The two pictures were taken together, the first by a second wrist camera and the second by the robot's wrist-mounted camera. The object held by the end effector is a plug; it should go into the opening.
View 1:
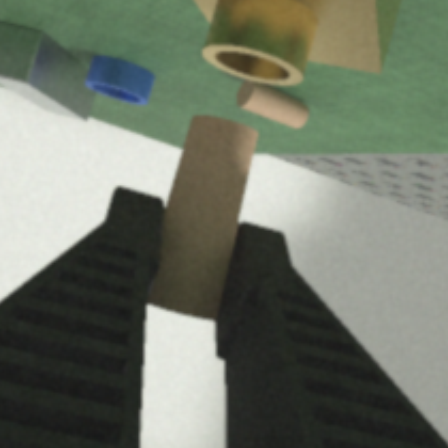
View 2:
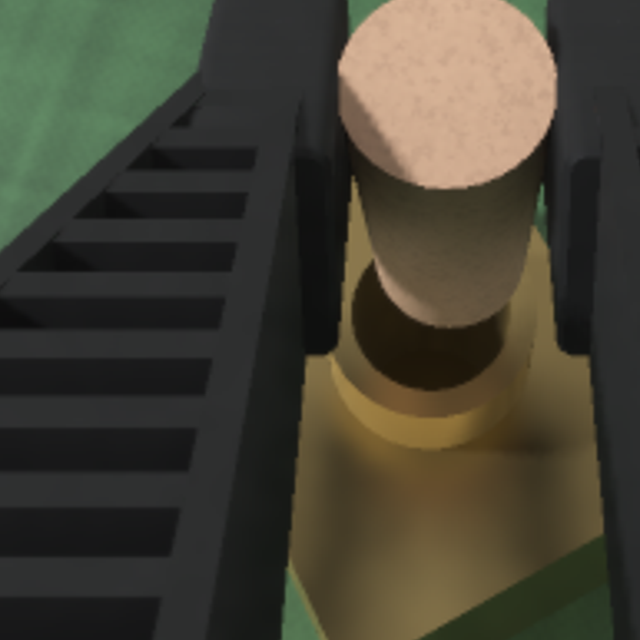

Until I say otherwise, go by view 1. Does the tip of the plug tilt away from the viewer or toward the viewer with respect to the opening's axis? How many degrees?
Away, 1 degree

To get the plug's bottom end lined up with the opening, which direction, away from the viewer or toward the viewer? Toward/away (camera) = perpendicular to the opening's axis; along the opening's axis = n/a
Toward

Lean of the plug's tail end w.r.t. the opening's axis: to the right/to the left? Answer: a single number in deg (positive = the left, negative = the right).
-2

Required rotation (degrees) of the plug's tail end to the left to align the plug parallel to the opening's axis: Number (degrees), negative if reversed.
2
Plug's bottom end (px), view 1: (224, 126)
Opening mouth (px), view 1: (252, 66)
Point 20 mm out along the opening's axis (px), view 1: (223, 164)
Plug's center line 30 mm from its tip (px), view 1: (185, 275)
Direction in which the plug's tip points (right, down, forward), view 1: [0.25, -0.96, 0.08]
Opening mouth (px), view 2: (430, 311)
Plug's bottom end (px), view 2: (450, 254)
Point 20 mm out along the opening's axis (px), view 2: (432, 235)
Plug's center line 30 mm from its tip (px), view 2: (447, 121)
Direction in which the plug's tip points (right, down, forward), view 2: [0.01, 0.48, 0.88]
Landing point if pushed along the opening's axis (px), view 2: (448, 300)
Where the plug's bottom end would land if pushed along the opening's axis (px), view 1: (242, 64)

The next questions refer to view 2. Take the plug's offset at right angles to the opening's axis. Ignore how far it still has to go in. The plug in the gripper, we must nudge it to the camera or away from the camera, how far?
To the camera, 1.1 mm.

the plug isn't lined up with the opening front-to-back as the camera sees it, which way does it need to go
forward, toward the camera

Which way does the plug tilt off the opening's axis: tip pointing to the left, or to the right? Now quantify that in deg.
Right, 1 degree
